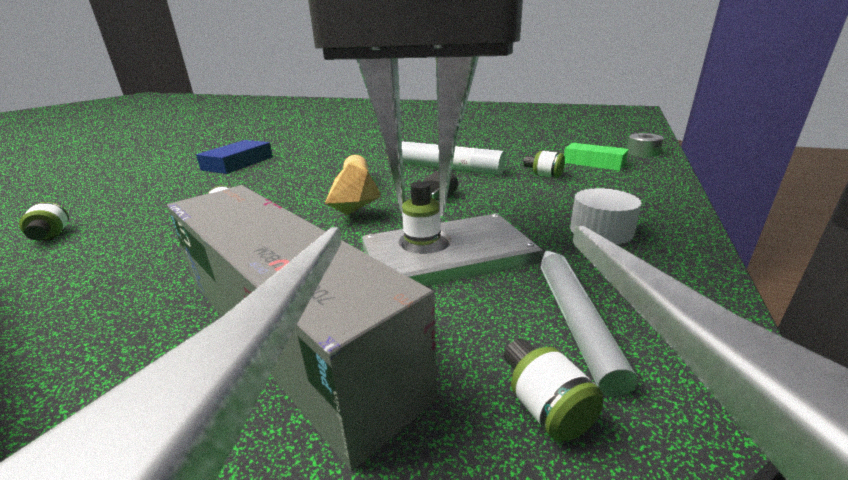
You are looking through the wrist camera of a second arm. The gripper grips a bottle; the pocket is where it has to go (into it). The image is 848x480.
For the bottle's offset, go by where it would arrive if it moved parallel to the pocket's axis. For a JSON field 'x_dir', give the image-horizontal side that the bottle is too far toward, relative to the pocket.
left
